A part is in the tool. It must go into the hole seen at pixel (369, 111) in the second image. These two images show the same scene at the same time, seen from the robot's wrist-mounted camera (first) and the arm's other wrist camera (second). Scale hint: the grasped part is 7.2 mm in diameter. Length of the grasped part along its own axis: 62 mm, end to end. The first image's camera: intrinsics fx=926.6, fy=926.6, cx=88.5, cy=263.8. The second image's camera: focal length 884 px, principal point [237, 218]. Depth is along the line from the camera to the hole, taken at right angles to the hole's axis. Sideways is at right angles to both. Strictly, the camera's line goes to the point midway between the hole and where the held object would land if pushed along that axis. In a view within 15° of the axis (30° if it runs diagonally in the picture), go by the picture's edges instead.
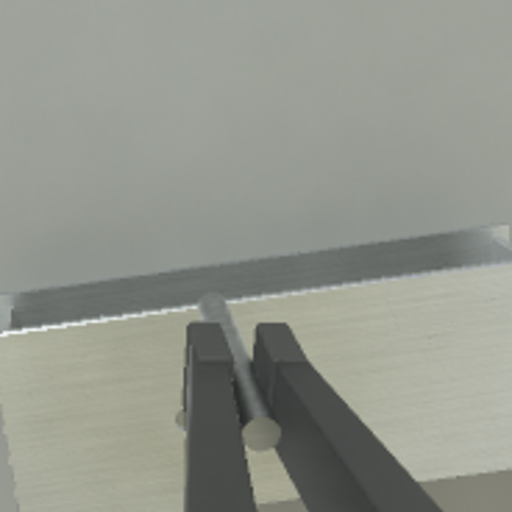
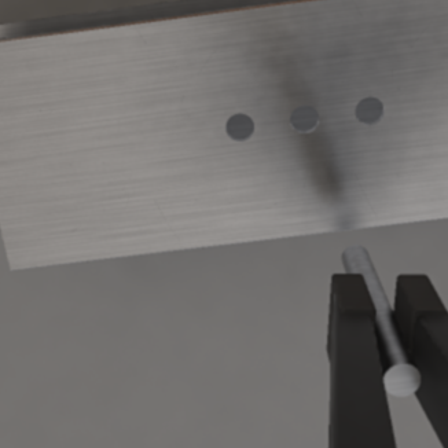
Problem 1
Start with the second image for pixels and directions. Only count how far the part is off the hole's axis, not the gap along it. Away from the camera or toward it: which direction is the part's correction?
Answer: Toward the camera.

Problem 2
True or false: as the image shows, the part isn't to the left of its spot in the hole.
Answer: False

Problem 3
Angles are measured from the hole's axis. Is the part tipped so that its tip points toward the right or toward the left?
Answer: Its tip points toward the left.

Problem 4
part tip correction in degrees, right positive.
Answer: 2

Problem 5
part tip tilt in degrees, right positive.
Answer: -2
